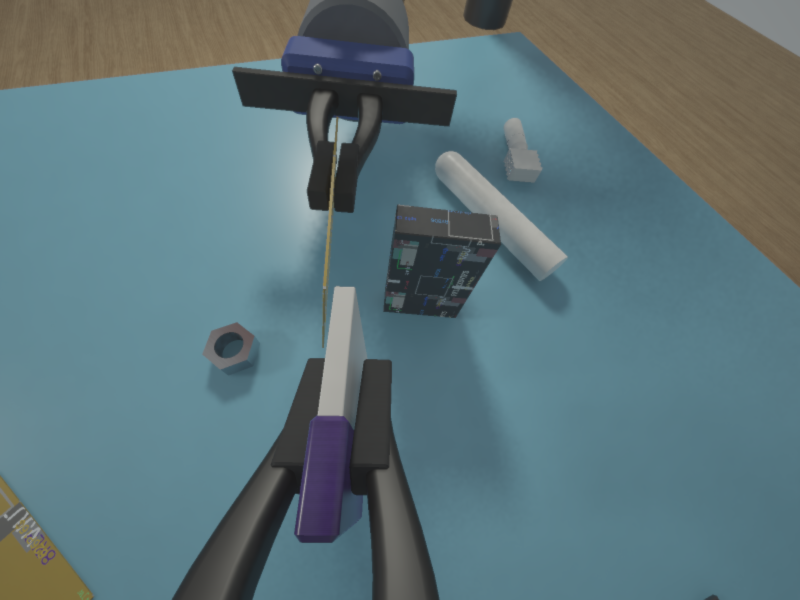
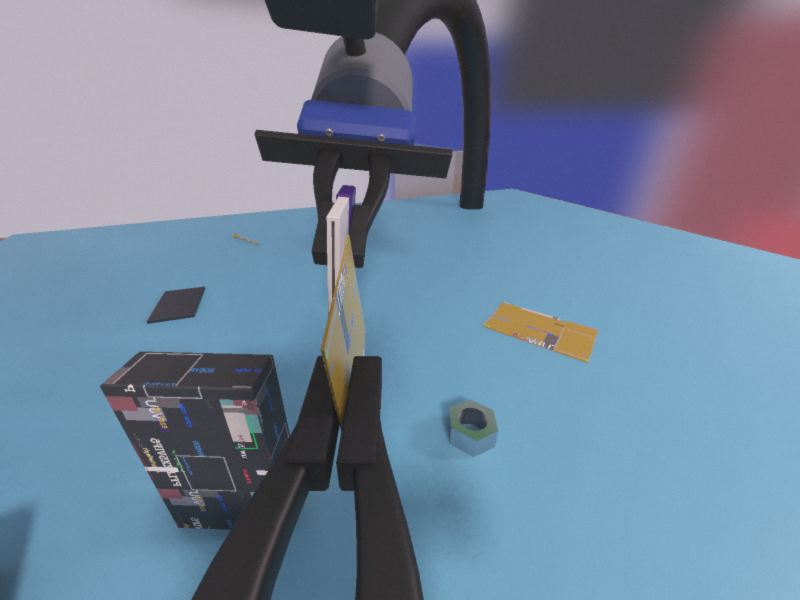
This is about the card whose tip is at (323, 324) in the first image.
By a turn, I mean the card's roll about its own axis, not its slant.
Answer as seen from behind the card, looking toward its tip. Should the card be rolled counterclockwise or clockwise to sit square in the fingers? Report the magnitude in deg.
6° clockwise
